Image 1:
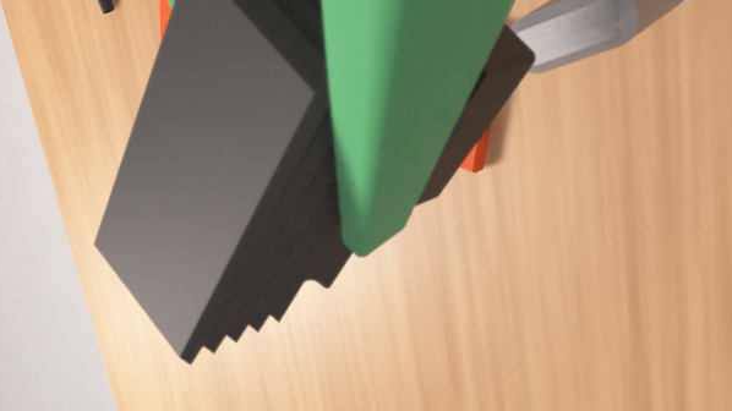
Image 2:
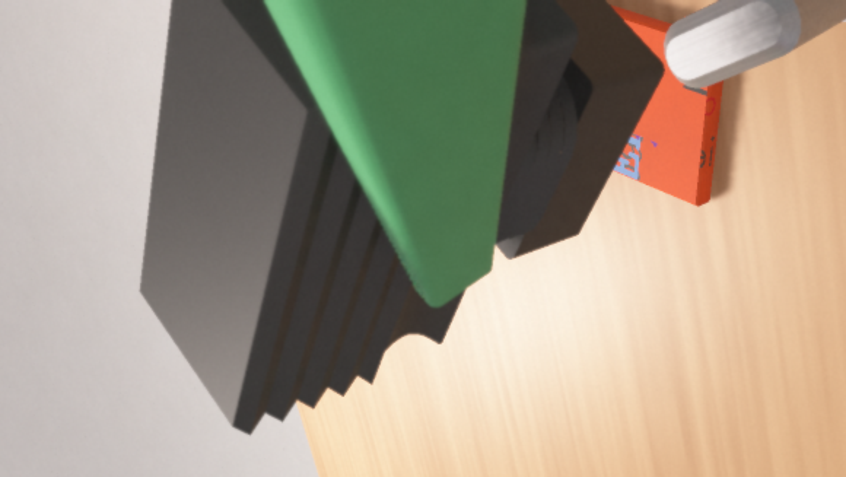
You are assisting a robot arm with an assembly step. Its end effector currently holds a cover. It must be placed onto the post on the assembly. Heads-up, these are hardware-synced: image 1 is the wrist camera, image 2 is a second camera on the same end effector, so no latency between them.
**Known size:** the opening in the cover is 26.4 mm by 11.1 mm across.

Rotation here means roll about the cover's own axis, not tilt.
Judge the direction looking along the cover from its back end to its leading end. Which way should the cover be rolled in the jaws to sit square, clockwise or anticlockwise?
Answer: Anticlockwise

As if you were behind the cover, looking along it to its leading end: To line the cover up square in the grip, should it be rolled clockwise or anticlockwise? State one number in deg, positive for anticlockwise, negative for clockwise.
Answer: 6

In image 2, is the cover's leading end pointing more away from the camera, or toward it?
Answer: Away

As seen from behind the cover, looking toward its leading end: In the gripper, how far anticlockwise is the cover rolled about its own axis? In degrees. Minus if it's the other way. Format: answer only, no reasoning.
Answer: -6
